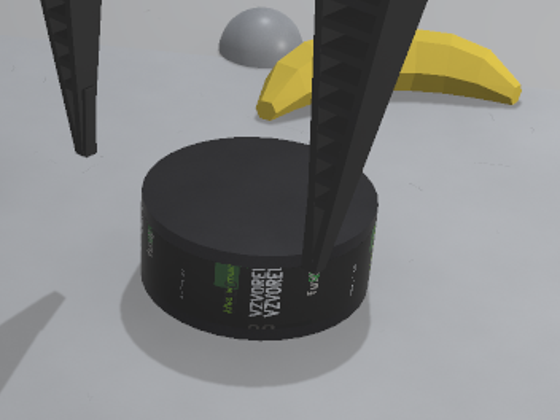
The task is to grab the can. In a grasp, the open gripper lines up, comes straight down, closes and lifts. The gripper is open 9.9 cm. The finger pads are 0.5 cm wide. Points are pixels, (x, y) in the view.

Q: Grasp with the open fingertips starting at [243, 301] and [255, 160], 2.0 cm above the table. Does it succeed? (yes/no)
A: yes
